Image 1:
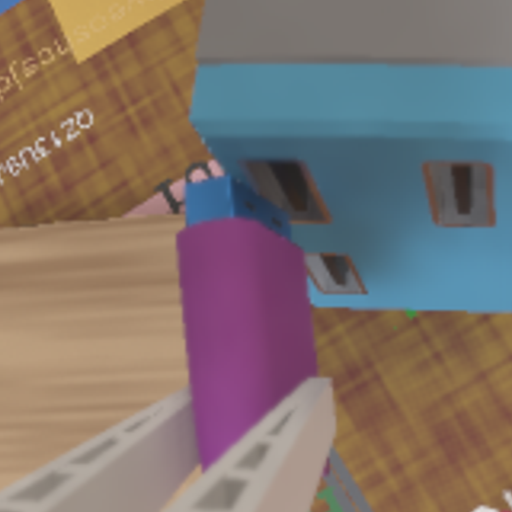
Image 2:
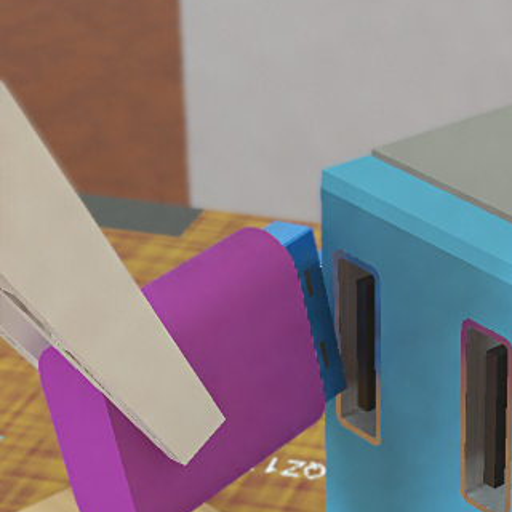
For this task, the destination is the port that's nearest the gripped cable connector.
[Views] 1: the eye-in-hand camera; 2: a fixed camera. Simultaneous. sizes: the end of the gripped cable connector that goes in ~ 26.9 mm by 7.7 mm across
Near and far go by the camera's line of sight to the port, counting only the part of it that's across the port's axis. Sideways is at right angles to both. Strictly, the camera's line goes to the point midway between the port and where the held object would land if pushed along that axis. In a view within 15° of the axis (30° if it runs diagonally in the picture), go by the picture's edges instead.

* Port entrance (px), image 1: (287, 193)
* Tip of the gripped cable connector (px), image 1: (239, 199)
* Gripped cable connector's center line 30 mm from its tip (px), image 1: (259, 389)
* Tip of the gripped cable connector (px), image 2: (312, 305)
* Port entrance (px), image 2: (357, 348)
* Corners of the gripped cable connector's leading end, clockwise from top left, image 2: (275, 219), (313, 226), (348, 388), (311, 379)
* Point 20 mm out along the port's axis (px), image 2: (247, 393)
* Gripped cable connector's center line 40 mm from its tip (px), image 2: (111, 436)
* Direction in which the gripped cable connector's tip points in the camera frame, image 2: [0.56, -0.42, 0.72]
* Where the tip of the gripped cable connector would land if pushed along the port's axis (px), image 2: (330, 298)
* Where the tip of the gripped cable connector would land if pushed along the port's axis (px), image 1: (241, 179)
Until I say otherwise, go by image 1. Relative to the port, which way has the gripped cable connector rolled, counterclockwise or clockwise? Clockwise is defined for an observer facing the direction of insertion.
Counterclockwise
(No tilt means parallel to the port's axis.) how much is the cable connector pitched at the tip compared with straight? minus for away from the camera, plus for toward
+3°
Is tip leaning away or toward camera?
toward
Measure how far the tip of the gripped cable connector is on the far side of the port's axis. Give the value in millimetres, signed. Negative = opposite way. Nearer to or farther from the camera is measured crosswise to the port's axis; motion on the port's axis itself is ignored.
-4
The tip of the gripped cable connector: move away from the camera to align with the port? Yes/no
Yes
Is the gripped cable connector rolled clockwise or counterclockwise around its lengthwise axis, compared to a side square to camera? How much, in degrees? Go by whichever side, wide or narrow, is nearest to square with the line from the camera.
Counterclockwise, 21°
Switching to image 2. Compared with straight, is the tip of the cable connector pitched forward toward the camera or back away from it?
The tip is pitched back away from the camera.
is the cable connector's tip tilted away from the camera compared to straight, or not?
yes
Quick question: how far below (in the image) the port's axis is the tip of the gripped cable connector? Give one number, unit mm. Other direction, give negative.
-8
